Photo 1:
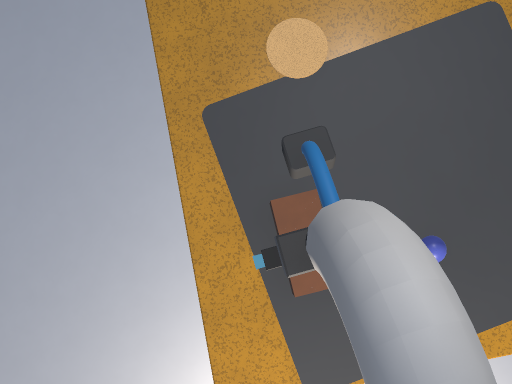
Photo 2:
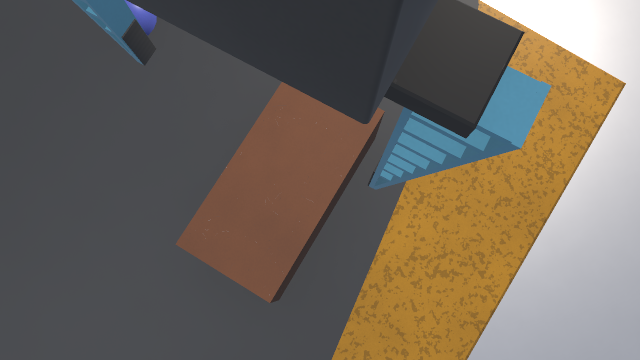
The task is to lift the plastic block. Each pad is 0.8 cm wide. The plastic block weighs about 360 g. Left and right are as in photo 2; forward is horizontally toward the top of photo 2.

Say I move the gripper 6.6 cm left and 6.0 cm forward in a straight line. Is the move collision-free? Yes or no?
Yes
